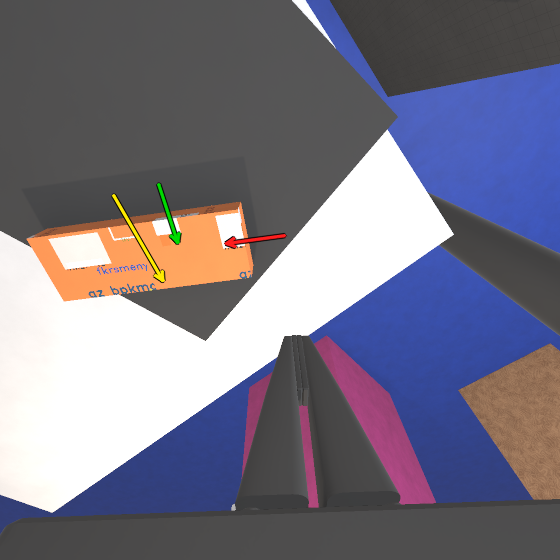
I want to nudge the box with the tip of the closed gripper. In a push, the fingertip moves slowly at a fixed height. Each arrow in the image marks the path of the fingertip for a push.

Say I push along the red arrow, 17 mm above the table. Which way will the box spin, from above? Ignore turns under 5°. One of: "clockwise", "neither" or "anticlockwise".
neither
